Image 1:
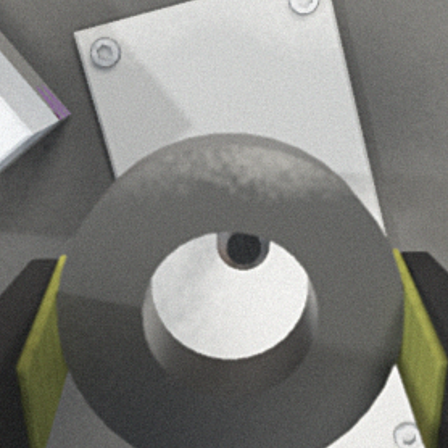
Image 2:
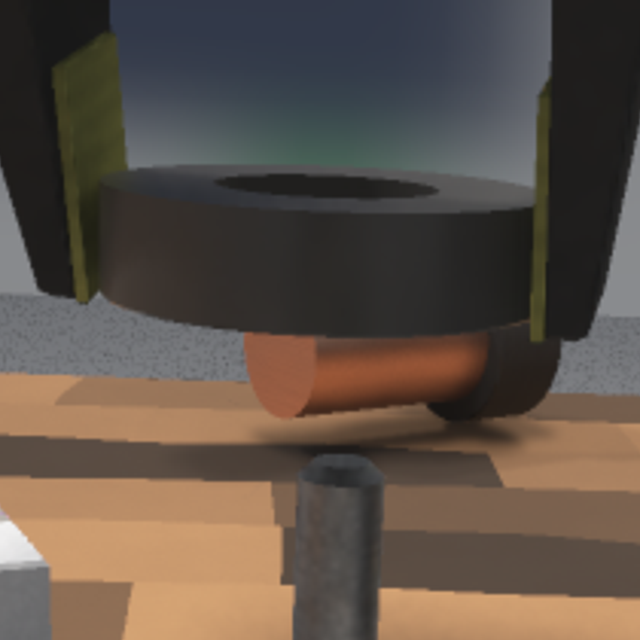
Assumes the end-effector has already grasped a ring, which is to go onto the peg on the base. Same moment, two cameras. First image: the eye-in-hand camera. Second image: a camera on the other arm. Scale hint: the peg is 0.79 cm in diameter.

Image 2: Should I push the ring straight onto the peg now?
Yes. It's lined up and straight, so push it straight on.

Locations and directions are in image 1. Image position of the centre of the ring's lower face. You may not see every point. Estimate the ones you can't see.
[229, 285]

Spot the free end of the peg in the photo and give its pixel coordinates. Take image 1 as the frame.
[243, 247]

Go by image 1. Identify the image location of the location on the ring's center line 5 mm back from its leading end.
[229, 300]

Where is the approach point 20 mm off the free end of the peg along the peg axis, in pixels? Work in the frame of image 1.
[248, 300]

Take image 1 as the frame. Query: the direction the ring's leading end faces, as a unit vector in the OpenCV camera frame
[0.01, -0.16, 0.99]

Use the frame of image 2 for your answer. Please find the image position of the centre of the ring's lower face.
[323, 297]

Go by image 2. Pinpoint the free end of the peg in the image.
[341, 460]

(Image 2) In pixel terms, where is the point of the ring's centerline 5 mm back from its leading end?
[325, 240]

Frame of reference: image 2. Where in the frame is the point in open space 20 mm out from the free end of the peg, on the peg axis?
[350, 235]

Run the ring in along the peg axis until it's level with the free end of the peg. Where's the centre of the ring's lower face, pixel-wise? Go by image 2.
[317, 458]

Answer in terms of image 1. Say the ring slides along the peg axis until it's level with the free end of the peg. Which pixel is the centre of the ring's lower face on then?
[228, 249]

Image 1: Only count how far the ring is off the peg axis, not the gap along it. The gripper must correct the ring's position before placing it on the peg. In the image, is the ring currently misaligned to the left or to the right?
To the left

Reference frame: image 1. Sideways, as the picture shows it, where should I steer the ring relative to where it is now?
Further right
